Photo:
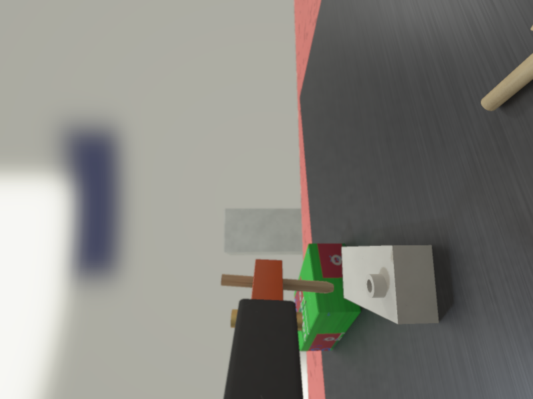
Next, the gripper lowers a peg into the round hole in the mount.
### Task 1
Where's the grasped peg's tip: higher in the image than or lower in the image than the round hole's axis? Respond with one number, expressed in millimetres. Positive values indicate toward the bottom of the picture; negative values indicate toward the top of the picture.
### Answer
+0.5

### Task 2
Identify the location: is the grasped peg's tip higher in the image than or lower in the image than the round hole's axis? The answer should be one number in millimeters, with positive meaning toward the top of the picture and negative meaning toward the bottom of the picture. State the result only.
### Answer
-0.5

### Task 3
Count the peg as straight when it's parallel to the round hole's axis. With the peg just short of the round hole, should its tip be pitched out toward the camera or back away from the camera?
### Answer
Out toward the camera

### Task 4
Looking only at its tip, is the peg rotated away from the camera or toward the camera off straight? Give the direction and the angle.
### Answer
Away from the camera, 2.4°
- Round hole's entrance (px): (369, 285)
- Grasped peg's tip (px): (332, 287)
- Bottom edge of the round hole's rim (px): (370, 292)
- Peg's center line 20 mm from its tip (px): (285, 284)
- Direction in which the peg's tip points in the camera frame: [0.99, 0.09, 0.08]
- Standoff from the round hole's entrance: 15.0 mm
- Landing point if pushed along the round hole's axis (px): (368, 287)
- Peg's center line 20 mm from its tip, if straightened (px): (284, 288)
